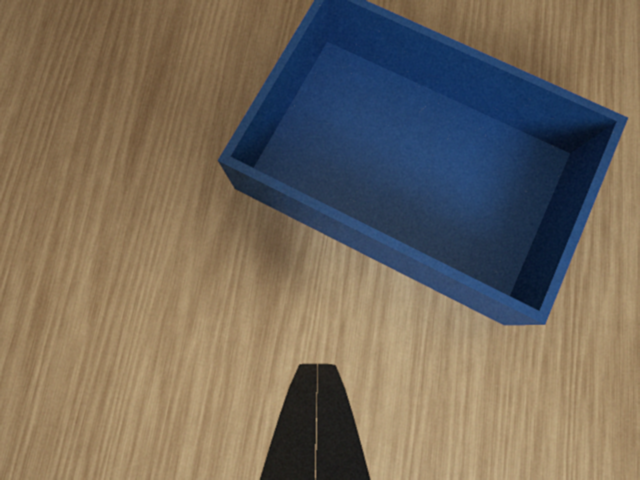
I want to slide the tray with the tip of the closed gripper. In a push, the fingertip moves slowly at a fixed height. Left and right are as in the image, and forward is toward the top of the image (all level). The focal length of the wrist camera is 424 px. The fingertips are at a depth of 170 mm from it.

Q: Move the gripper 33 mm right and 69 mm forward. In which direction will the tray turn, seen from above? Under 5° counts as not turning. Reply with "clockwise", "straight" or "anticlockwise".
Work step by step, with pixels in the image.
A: The push goes from (317, 368) to (393, 201).
In the image, it goes mostly up.
The center of mass is at (412, 161). Projected to the push's height, it's at (422, 144).
The push's line passes through the center of mass.
Pushing up, through the center of mass, slides it with almost no turn.
Answer: straight
